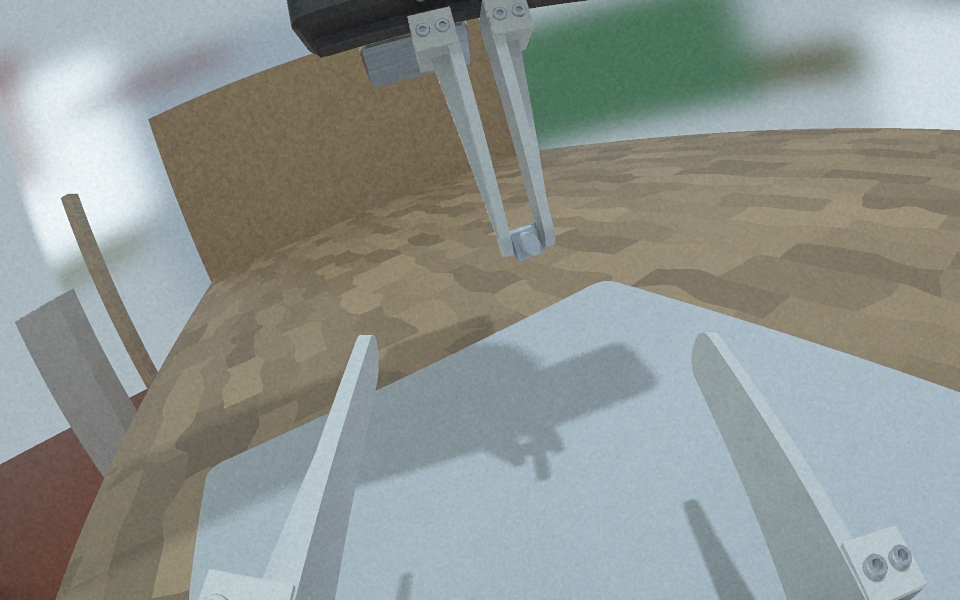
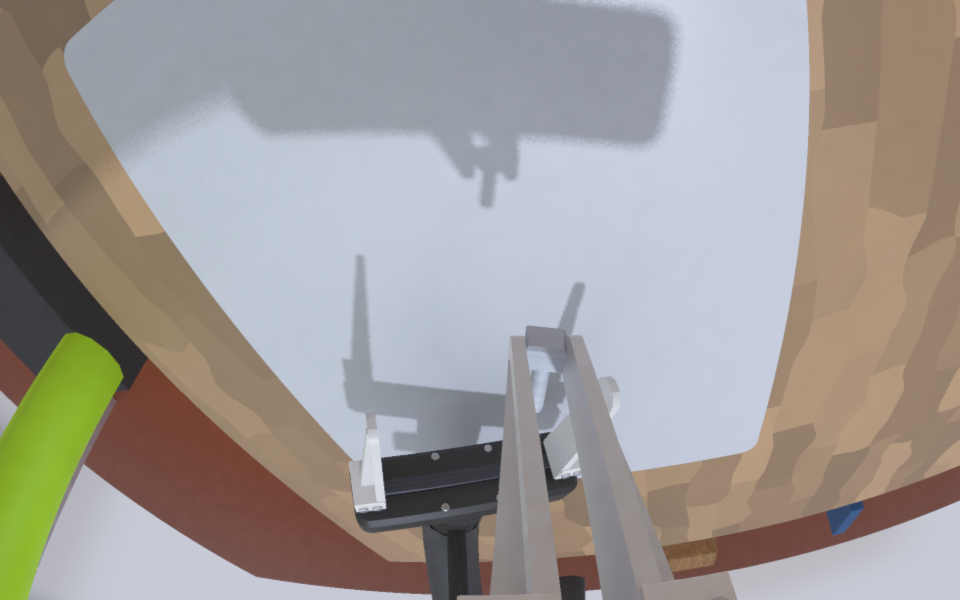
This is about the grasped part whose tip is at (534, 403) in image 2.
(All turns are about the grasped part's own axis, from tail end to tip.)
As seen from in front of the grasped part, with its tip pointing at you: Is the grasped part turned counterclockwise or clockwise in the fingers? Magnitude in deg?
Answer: Counterclockwise, 7°
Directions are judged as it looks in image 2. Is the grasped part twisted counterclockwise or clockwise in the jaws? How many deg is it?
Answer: Clockwise, 7°
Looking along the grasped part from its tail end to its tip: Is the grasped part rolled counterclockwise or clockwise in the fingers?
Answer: Clockwise
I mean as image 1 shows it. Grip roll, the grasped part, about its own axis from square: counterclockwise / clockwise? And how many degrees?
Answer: Counterclockwise, 7°
